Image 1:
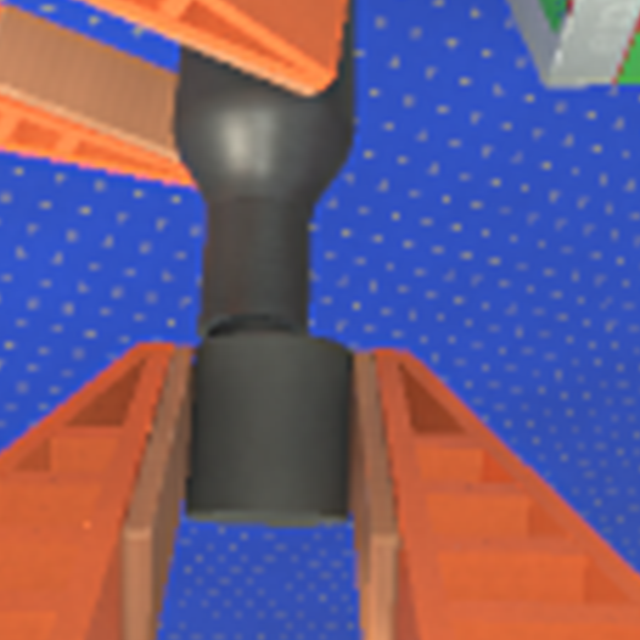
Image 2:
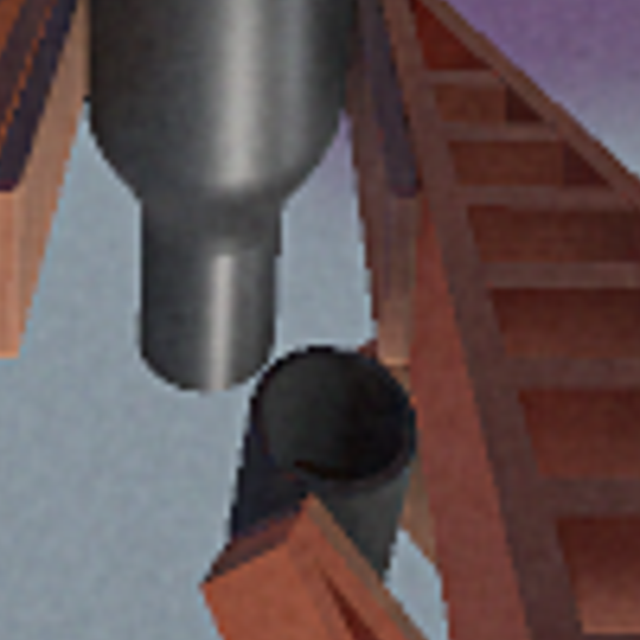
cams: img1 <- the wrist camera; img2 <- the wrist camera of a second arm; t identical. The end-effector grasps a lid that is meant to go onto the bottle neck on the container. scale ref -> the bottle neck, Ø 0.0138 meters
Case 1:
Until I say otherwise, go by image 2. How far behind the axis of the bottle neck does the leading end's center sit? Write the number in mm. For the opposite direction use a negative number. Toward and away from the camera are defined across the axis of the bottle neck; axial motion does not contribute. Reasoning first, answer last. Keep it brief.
Image 2: leading end at (335, 415), bottle neck at (207, 338)
Image 1: leading end at (274, 349), bottle neck at (252, 336)
Let g be the gap along the axis, d the offset away from image 2's camera, and s the offset to the right in image 2
s ≈ 13.2 mm
In image 2 it looks 6.7 mm out along the axis: 0.73 g - 0.69 d + 0.04 s = 6.7
In image 1 it looks 1.3 mm out along the axis: 0.94 g + 0.12 d - 0.3 s = 1.3
Solving: g = 5.9 mm, d = -2.7 mm
Final answer: -2.7
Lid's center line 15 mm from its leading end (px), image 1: (268, 492)
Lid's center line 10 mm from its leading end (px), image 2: (319, 489)
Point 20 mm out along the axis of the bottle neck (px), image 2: (201, 496)
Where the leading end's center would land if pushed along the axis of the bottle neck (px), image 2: (338, 366)
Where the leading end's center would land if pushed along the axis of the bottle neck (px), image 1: (276, 297)
